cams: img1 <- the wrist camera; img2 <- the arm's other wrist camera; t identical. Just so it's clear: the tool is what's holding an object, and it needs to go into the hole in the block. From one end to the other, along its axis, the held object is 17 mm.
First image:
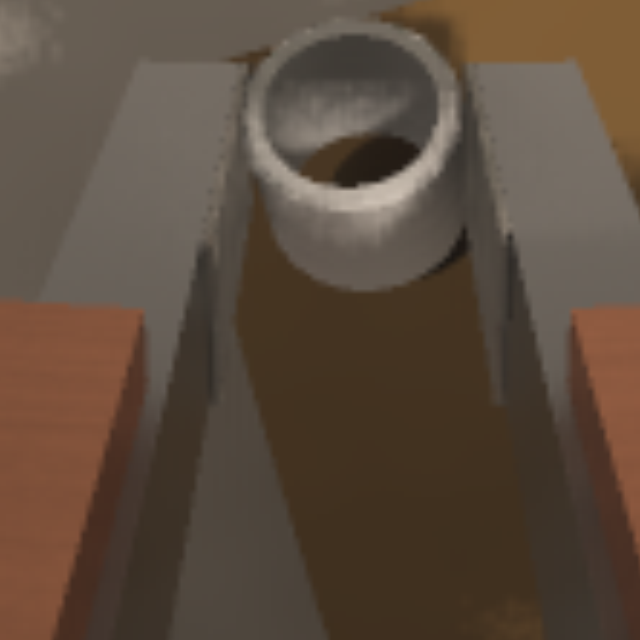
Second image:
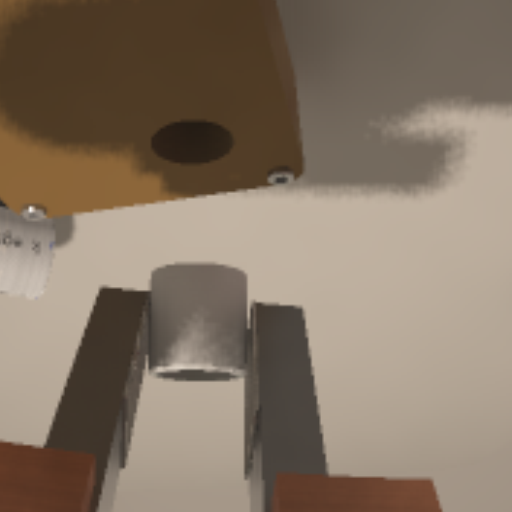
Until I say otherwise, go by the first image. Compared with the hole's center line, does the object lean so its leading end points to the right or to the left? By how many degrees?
Left, 4.5 deg

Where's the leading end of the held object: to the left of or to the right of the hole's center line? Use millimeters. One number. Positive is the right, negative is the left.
-3.2

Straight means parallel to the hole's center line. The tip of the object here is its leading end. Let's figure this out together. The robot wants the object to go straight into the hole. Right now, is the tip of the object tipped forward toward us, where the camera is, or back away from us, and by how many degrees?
Forward toward us, 5.9 degrees.

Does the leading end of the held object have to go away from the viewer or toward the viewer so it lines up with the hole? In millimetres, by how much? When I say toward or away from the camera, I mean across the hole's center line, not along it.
Away, 9.2 mm

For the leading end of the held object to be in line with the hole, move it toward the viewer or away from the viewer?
Away

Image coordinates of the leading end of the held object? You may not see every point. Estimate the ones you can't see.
(367, 200)

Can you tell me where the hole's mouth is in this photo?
(405, 203)

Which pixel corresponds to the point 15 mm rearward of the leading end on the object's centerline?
(353, 123)

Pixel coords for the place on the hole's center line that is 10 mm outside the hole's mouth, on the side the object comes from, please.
(396, 176)

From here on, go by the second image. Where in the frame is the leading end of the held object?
(198, 276)

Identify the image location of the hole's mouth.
(192, 143)

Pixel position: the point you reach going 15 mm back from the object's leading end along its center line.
(197, 361)

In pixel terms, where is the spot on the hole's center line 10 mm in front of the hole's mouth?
(193, 186)

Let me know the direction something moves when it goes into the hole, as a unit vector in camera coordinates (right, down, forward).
[-0.06, -0.88, 0.48]

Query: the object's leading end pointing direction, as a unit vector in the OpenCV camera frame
[0.00, -0.93, 0.37]

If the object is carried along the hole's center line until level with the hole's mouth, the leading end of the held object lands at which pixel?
(194, 116)

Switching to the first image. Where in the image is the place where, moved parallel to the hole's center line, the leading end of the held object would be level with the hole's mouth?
(405, 290)
